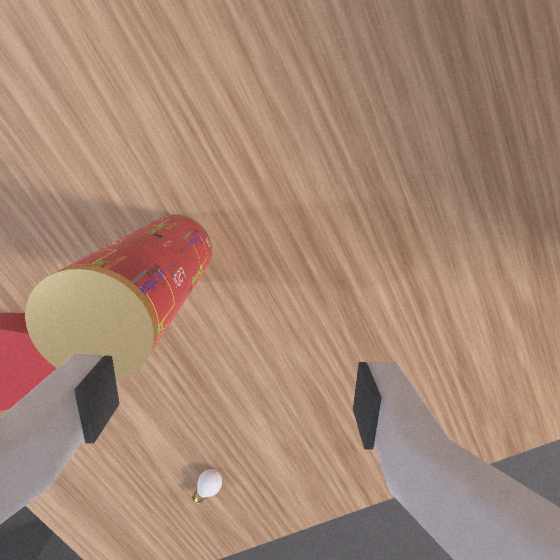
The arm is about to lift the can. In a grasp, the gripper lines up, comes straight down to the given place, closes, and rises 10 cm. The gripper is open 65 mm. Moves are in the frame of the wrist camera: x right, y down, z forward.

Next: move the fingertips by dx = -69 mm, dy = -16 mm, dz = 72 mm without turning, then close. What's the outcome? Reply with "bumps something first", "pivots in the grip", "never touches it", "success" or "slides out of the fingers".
success

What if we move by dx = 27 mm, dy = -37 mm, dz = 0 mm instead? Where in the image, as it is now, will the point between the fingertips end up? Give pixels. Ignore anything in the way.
(335, 247)

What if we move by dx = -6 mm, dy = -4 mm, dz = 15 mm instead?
(223, 357)

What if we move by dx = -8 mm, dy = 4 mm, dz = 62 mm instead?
(235, 351)

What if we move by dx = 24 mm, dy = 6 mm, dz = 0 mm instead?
(324, 404)
